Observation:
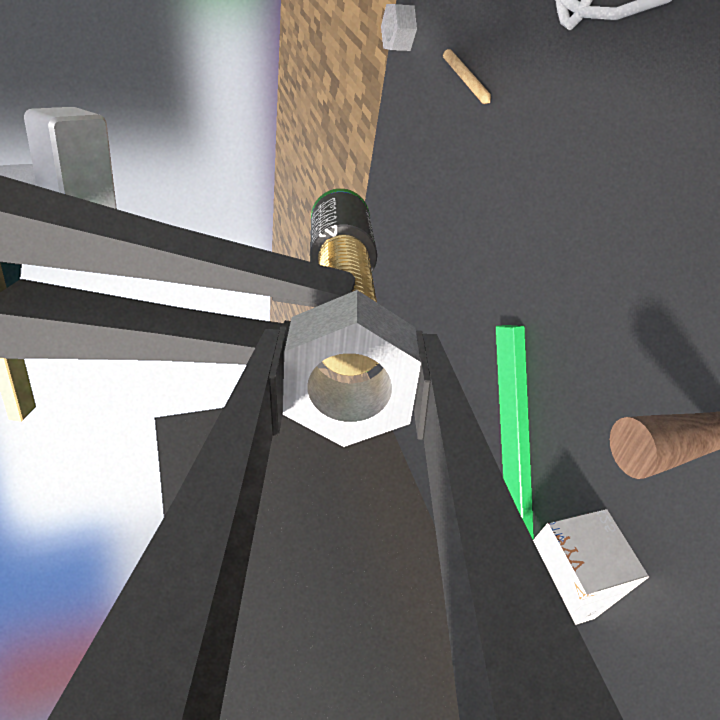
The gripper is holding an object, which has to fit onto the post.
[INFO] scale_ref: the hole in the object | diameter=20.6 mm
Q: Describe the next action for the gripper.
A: Swing the object's back end 3° to the right, pivoting on its leading end. Move the object 6.8 mm away from the viewer. Then slide it straight on.
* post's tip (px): [351, 349]
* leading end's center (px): [350, 351]
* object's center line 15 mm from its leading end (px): [349, 384]
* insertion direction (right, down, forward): [-0.06, -0.54, 0.84]
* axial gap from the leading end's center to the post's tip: 12.0 mm
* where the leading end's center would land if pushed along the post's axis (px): [349, 329]
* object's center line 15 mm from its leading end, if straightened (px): [353, 384]
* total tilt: 3°
